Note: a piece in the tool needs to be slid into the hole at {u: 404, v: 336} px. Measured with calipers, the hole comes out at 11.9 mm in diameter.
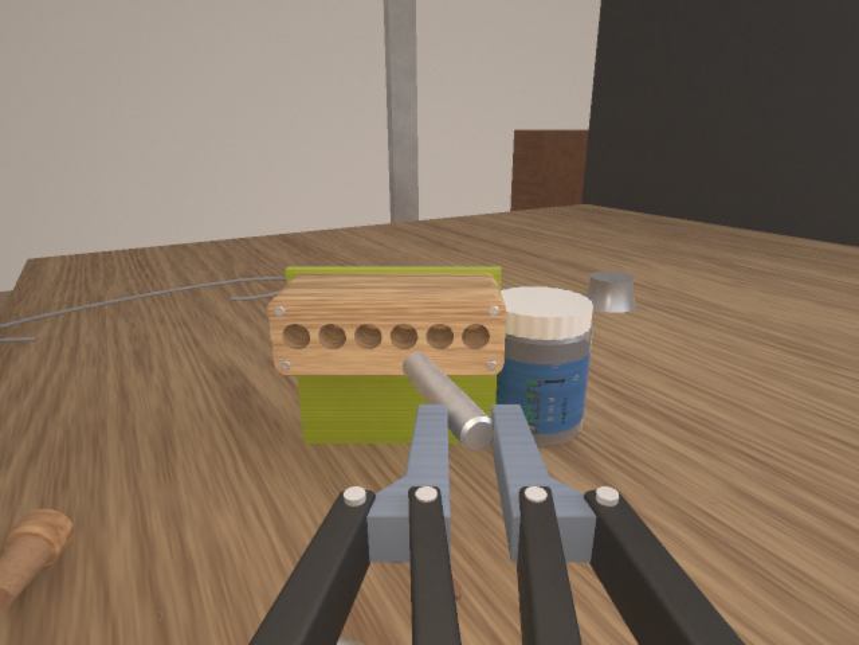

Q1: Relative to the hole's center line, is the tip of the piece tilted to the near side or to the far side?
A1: Far side
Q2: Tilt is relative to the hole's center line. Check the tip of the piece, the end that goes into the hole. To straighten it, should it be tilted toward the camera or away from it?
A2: Toward the camera
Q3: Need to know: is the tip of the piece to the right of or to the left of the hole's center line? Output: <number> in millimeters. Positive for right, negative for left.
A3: 6
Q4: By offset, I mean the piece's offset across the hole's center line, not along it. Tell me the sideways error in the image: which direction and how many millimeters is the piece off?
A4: Right, 6 mm
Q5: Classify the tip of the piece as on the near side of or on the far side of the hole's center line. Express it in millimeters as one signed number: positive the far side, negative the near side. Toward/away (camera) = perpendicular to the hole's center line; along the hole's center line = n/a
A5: -2
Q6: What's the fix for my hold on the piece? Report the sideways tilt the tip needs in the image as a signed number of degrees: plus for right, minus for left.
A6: 19°
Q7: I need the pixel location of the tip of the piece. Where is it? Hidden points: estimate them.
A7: (415, 364)
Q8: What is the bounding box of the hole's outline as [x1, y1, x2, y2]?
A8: [390, 323, 417, 349]
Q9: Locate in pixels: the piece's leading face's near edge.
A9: (416, 353)
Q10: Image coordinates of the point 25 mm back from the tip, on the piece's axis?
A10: (438, 389)
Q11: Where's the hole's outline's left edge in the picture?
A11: (390, 335)
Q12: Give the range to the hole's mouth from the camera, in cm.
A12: 22.9 cm
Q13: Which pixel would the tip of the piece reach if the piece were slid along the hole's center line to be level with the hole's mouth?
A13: (418, 334)
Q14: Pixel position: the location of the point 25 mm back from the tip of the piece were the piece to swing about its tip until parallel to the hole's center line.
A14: (412, 396)
